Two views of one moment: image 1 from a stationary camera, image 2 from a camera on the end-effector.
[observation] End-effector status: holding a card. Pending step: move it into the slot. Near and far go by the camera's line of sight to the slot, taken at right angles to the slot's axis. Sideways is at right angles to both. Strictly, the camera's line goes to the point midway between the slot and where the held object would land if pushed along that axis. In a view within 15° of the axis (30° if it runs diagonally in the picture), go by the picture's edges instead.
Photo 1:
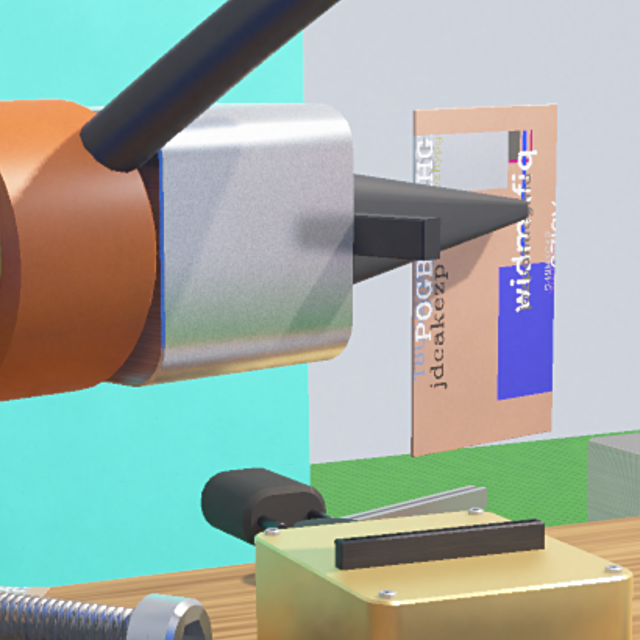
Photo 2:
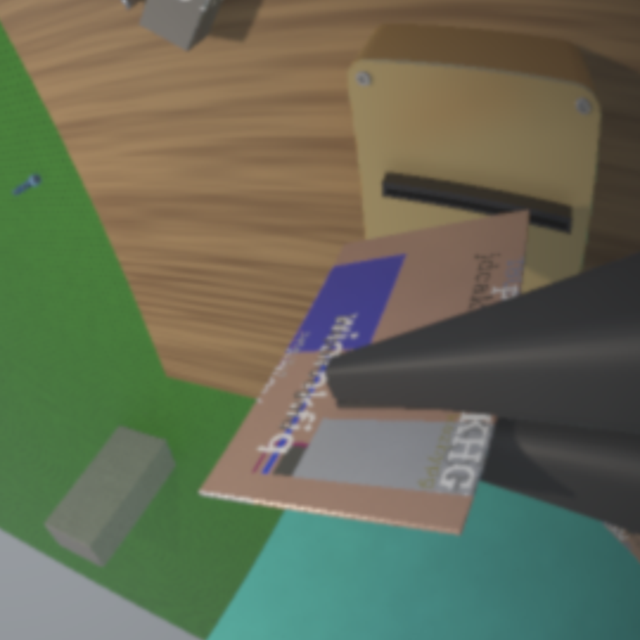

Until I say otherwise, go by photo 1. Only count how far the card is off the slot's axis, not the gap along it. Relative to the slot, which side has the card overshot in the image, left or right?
Right
